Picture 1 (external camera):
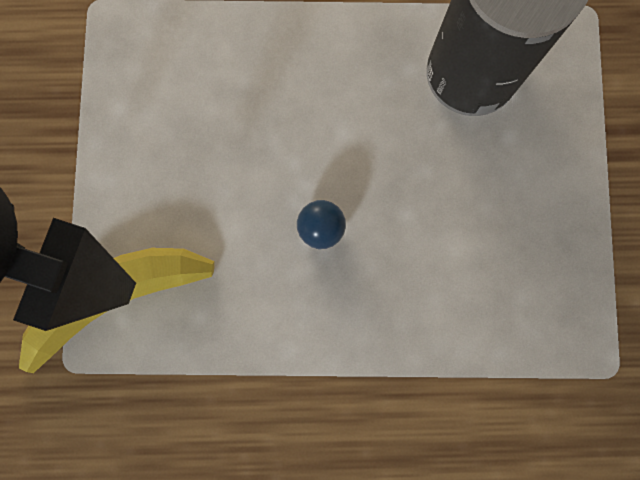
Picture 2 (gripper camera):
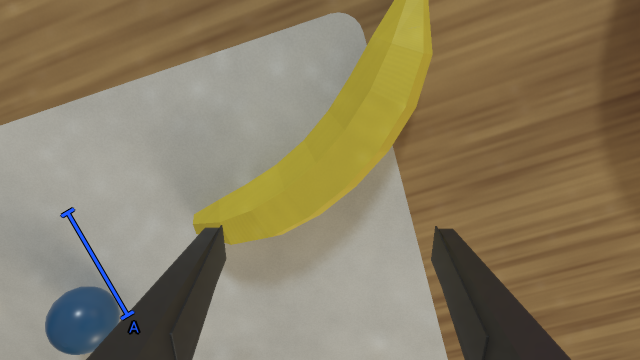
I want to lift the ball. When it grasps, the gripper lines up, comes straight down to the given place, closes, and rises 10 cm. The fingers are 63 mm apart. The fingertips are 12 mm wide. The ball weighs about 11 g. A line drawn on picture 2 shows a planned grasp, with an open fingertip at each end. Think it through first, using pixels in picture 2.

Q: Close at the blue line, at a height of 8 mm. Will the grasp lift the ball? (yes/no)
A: Open fingertips: (67, 212) and (127, 315)
Way in: a finger hits the ball at (100, 343).
Answer: no
